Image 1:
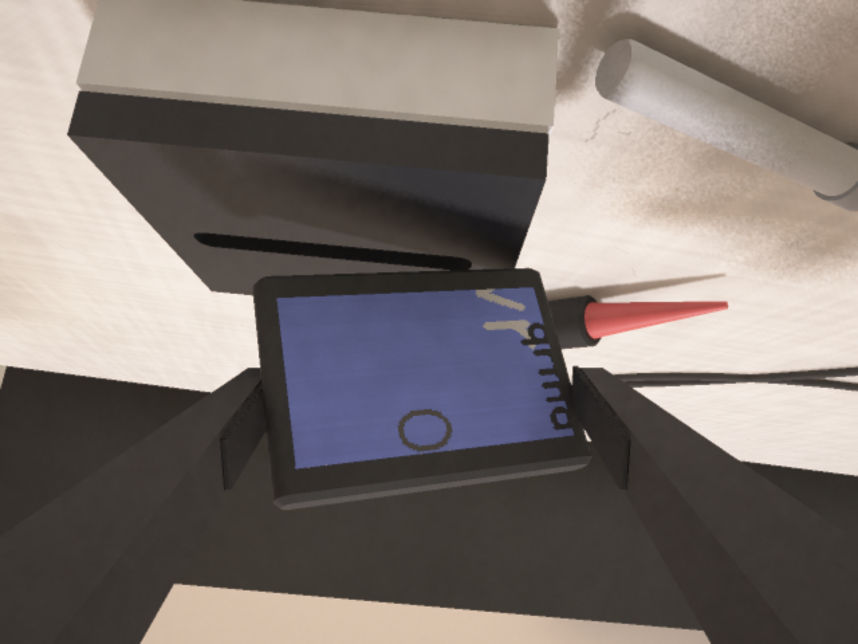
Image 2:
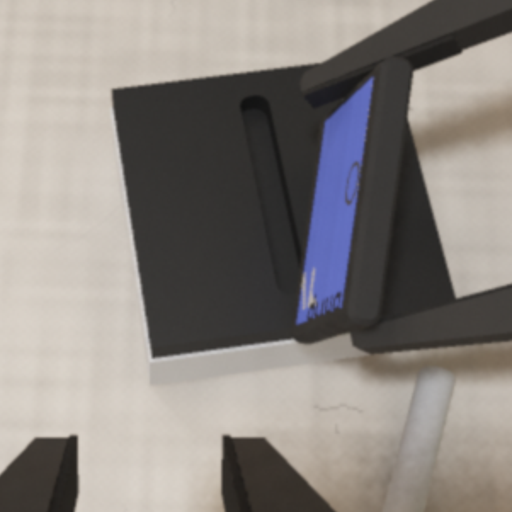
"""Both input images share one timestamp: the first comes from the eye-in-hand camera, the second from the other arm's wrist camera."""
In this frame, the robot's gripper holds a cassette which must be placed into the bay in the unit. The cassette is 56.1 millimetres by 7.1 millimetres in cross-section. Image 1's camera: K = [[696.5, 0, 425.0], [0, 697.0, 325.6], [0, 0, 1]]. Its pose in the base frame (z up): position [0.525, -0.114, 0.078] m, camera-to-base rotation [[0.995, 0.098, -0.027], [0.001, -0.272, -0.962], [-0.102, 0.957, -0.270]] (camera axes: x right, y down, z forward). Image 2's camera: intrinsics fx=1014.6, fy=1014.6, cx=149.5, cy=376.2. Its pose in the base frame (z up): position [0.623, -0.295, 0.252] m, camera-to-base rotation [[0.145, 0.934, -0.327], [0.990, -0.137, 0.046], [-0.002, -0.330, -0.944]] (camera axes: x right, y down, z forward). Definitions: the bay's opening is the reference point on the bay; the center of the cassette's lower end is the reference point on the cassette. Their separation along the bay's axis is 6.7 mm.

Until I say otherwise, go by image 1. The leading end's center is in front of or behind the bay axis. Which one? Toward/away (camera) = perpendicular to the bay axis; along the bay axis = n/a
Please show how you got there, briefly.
Image 1: leading end at [403, 277], bay at [332, 252]
Image 2: leading end at [318, 229], bay at [272, 191]
Let g be the gap along the axis, d the offset away from image 1's camera, and s the offset to the right in image 1
s ≈ 14.4 mm
In image 1 it looks 2.7 mm out along the axis: 0.94 g + 0.35 d - 0.02 s = 2.7
In image 2 it looks 12.6 mm across the axis (right is positive): -0.97 d + 0.25 s = 12.6
Solving: g = 6.6 mm, d = -9.3 mm
Answer: in front

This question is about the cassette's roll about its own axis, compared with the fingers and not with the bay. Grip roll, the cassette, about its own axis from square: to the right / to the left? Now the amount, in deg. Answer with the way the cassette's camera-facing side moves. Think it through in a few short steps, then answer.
Across its leading end, its midline runs from [260, 282] to [530, 273]
Square in the fingers, that would run from [263, 301] to [540, 255]
So it's rolled about 16° to the right
Answer: right, 16°

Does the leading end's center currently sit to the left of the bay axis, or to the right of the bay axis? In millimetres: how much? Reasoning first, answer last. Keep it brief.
Leading end at [403, 277], bay at [332, 252]
Gap along the axis ≈ 6.7 mm
Pushed straight in, it lands at [407, 245]
Its miss has a component of 73.2 px to the right
Scale that way ≈ 5.08 px/mm
Offset = 73.2 / 5.08 = 14.4 mm
Answer: right, 14.4 mm

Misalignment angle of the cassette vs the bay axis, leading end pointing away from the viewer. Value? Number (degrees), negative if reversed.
+10

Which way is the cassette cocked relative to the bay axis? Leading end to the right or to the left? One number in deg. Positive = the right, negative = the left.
-15

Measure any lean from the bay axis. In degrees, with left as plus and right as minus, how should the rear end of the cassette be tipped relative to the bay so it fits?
+15°

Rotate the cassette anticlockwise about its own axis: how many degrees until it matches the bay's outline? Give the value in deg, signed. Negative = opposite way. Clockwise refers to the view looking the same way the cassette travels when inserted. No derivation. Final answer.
+16

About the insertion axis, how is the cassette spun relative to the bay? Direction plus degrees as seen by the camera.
CW 16°
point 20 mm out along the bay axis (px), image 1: [318, 347]
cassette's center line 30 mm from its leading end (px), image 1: [433, 430]
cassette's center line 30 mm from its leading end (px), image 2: [365, 199]
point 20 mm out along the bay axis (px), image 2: [282, 147]
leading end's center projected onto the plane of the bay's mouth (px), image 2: [314, 242]

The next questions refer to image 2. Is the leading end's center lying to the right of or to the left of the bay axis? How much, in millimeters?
right, 13.2 mm
